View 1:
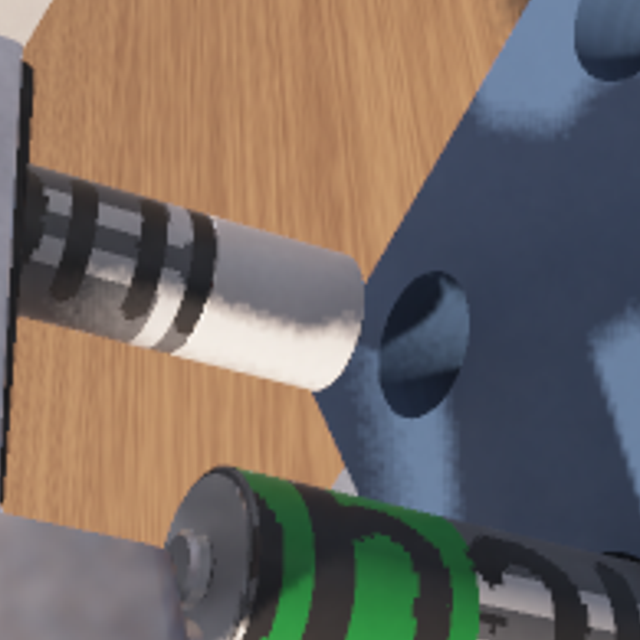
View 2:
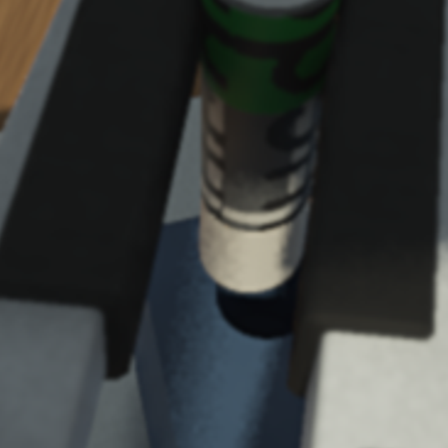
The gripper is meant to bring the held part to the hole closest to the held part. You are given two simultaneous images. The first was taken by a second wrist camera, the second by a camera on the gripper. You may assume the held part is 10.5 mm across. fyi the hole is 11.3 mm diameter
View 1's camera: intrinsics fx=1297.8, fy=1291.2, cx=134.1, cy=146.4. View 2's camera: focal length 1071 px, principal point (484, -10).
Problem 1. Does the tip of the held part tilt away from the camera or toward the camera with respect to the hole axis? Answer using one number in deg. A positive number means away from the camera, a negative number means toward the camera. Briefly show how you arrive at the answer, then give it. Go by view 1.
If it were straight, the held part would be seen about 61° from end-on
It's seen about 63° from end-on
Its back end leans 63 - 61 = 2° away from the camera, so its tip points toward the camera
=> -2
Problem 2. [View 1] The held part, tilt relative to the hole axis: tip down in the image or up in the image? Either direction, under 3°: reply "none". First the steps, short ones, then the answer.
Tip at (331, 322)
20 mm back along its center line: (84, 255)
If it were straight, that would be at (88, 252)
The difference has a component of 4.2 px down in the image
At about 14.21 px/mm, that's 4.2 / 14.21 = 0.3 mm
Its back end leans asin(0.3 / 20) = 1° that way, so its tip points up in the image
=> none
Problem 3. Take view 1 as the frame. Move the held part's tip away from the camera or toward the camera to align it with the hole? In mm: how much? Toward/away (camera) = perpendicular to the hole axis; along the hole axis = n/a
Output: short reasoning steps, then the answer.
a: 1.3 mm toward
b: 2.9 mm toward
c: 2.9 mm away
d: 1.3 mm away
View 1: tip at (331, 322), hole at (421, 343)
View 2: tip at (251, 246), hole at (268, 290)
Let g be the gap along the axis, d the offset away from view 1's camera, and s the offset downward in view 1
s ≈ 0.3 mm
In view 1 it looks 6.7 mm out along the axis: 0.84 g + 0.54 d = 6.7
In view 2 it looks -2.5 mm across the axis (right is positive): -0.79 d - 0.61 s = -2.5
Solving: g = 6.1 mm, d = 2.9 mm
=> b
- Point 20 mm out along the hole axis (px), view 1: (182, 274)
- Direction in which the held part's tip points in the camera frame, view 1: [0.92, 0.28, 0.29]
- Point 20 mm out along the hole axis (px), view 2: (285, 195)
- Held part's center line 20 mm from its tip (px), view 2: (259, 139)
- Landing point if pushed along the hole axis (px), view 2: (247, 273)
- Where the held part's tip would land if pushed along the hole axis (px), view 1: (399, 341)
